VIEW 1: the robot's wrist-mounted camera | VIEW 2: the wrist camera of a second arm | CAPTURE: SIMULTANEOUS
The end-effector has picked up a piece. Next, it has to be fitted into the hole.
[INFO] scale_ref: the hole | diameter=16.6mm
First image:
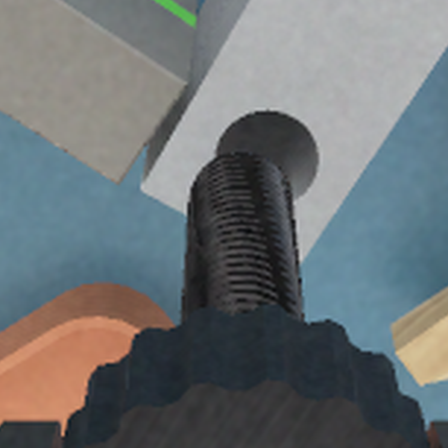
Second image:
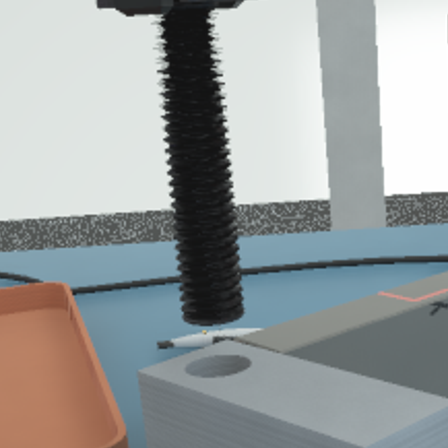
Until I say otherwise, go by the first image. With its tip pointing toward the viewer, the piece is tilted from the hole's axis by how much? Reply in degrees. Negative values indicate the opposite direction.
-1
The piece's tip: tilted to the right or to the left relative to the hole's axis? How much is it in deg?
1° left
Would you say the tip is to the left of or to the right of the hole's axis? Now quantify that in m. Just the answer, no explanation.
0.0041 m left
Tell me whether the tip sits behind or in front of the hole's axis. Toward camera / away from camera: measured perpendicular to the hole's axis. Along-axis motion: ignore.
behind
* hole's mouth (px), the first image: (266, 160)
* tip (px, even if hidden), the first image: (240, 198)
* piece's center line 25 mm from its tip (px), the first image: (241, 268)
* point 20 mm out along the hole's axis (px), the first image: (268, 212)
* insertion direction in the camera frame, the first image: [0.02, -0.55, 0.84]
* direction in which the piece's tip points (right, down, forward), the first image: [0.01, -0.53, 0.85]
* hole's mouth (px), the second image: (218, 365)
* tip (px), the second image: (213, 316)
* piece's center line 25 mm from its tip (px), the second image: (204, 217)
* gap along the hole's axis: 0.0114 m
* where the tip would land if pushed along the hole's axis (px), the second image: (218, 360)
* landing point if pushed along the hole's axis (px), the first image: (240, 169)
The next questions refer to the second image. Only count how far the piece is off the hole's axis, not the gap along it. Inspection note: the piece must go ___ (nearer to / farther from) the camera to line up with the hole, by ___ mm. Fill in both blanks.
Nearer to, 4.4 mm
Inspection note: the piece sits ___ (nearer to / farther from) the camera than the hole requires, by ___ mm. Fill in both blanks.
Farther from, 4.4 mm
